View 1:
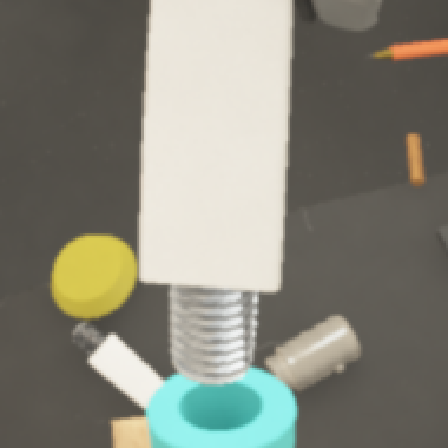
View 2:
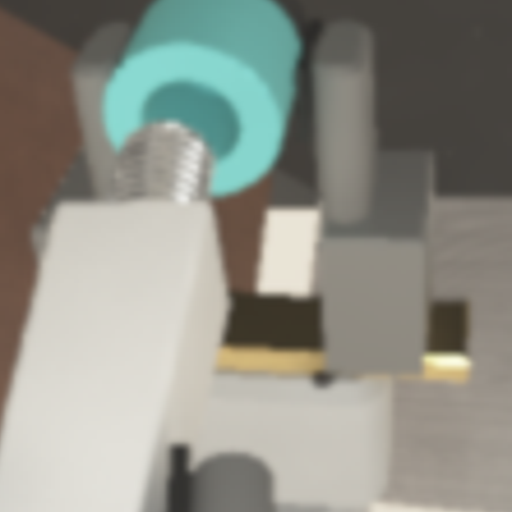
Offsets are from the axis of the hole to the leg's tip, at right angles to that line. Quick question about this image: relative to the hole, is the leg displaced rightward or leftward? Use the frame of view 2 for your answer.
It's displaced leftward.
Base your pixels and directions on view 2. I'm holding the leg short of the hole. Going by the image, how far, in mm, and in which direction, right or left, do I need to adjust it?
1.3 mm, right
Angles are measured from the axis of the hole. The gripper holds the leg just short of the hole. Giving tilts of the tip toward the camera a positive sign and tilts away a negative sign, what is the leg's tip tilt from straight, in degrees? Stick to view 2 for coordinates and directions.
+2°
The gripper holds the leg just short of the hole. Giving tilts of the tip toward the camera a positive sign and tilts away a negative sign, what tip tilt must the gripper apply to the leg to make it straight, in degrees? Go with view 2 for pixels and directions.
-2°
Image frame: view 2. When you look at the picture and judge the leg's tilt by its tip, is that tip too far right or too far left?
The tip is too far left.
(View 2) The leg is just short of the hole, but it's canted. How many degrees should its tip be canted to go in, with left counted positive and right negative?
-6°
